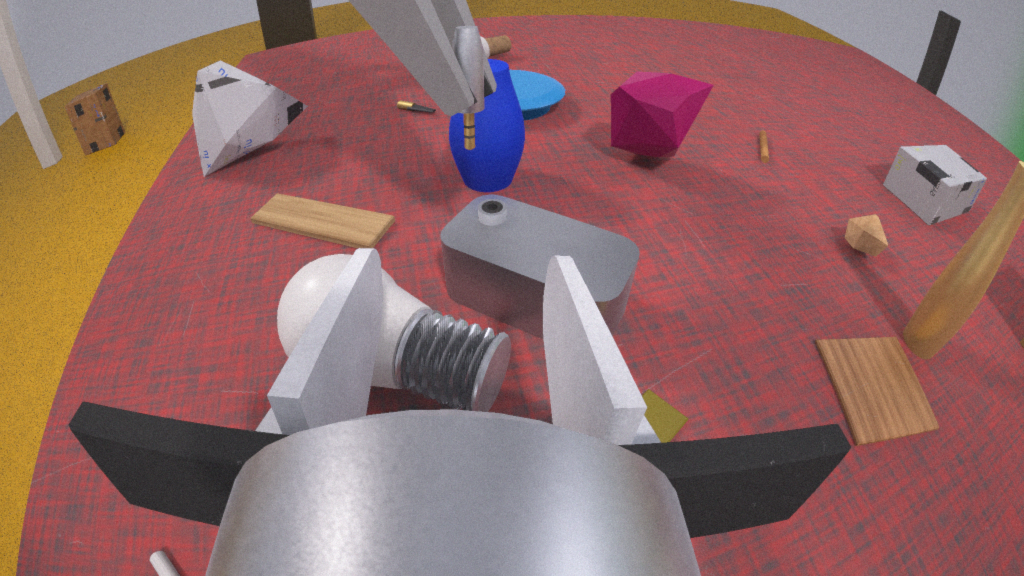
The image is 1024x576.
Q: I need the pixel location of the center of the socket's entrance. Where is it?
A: (492, 206)
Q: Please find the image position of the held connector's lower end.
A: (470, 148)
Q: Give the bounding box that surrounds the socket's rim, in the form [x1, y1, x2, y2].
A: [486, 203, 497, 210]
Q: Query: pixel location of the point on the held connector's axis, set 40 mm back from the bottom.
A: (466, 28)
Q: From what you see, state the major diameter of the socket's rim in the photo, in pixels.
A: 11 px
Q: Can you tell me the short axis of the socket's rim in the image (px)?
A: 6 px
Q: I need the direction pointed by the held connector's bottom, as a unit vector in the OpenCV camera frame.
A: [-0.01, 0.77, 0.64]
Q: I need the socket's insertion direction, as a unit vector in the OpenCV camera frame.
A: [-0.01, 0.70, 0.71]
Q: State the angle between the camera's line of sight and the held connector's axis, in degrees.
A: 67°
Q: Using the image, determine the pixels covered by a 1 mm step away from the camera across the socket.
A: 1.6
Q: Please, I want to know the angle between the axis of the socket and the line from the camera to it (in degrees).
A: 54°
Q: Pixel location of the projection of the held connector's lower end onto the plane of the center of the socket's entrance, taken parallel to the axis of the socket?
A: (472, 208)
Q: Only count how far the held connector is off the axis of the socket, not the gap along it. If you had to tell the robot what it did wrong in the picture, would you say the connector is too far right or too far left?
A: I'd say it's too far left.
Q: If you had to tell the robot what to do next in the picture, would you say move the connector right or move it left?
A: I'd say move it right.
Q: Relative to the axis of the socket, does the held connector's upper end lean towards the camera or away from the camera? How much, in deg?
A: away, 6°
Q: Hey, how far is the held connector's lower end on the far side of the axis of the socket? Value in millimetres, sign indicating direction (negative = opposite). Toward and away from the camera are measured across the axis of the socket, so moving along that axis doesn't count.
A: -0.5
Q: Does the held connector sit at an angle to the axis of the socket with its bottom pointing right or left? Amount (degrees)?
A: 0°
